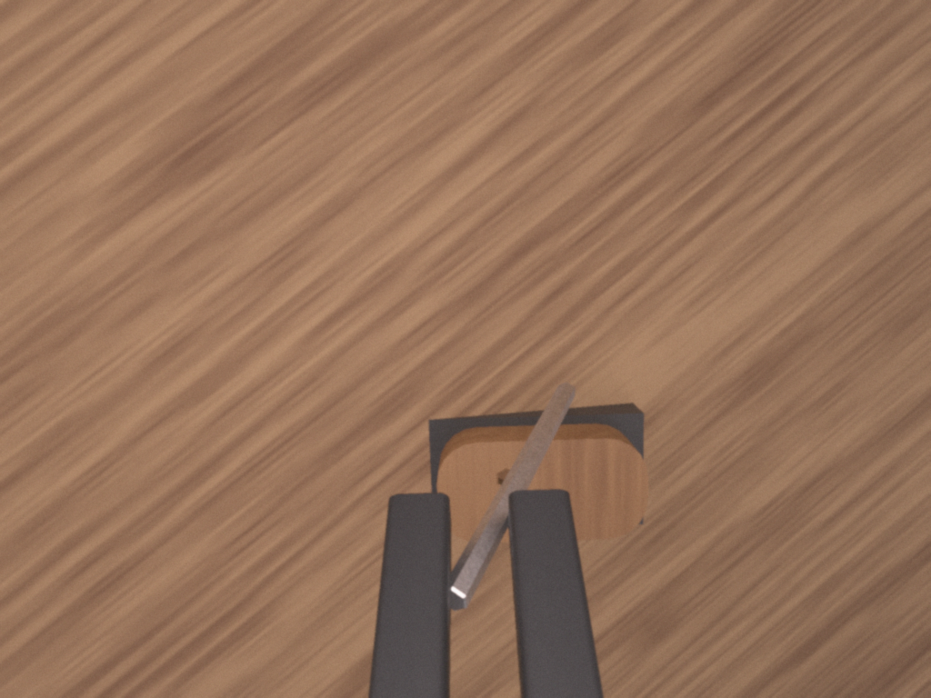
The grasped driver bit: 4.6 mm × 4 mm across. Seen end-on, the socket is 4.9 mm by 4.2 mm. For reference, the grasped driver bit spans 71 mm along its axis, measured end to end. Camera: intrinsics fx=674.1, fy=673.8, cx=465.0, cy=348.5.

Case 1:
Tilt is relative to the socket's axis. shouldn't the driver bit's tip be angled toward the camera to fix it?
no
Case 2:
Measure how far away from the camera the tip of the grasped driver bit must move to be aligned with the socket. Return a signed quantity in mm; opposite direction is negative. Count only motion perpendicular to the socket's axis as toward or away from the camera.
+17
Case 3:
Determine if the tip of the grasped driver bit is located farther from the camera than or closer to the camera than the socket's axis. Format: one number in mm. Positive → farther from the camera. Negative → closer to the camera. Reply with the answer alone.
-17
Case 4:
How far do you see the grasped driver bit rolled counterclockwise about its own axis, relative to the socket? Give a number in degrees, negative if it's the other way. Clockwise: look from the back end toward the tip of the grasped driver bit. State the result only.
0
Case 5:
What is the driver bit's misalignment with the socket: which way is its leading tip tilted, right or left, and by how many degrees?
Right, 25 degrees
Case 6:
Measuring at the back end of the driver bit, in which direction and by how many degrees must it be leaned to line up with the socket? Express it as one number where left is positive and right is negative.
-25°
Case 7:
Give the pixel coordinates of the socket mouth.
(506, 479)
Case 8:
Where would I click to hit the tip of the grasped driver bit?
(567, 389)
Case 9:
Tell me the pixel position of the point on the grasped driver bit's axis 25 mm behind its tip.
(538, 442)
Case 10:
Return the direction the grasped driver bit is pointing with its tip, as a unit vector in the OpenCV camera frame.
[0.36, -0.38, 0.85]
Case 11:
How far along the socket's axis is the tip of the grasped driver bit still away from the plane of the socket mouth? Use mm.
2 mm
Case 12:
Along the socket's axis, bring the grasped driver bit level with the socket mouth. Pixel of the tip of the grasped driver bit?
(565, 387)
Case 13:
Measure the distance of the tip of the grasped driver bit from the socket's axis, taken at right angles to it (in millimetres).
27
